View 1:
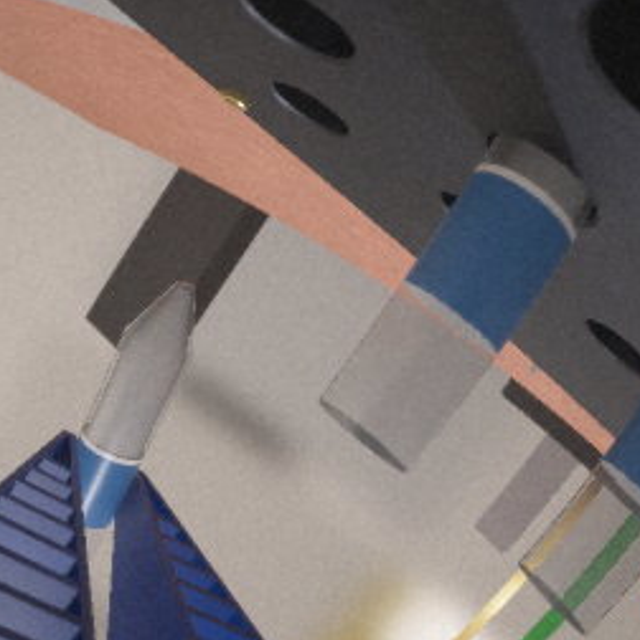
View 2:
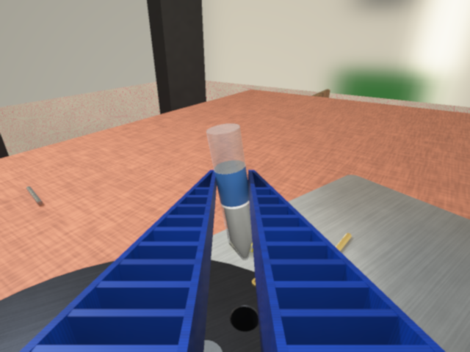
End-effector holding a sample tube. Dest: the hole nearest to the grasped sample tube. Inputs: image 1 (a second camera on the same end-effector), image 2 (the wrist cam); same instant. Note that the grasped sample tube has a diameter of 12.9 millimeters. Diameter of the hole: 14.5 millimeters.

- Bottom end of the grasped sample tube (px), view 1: (187, 284)
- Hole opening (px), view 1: (309, 109)
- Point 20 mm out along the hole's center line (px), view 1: (244, 207)
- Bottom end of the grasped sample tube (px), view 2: (245, 257)
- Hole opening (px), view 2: (244, 317)
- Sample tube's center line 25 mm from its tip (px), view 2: (237, 214)
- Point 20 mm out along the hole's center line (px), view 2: (245, 290)
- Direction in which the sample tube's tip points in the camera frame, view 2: [0.15, 0.89, 0.43]
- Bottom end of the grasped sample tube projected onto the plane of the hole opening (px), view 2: (244, 310)
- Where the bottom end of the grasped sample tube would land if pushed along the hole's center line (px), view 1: (301, 112)
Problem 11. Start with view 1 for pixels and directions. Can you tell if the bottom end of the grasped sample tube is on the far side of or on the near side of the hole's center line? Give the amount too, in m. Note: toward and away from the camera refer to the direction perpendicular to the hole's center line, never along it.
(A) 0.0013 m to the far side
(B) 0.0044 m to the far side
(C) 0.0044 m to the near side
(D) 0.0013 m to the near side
B
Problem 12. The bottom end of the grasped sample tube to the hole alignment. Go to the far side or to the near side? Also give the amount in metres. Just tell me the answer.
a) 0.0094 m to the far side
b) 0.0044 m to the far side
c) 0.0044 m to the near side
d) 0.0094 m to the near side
c
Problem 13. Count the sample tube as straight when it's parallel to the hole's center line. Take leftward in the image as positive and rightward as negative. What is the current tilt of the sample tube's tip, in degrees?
8°
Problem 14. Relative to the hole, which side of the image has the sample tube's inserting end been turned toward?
Left
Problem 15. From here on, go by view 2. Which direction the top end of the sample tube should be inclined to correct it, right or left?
It should be inclined to the right.
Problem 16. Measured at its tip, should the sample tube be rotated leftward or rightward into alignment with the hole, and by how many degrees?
Leftward, 8°
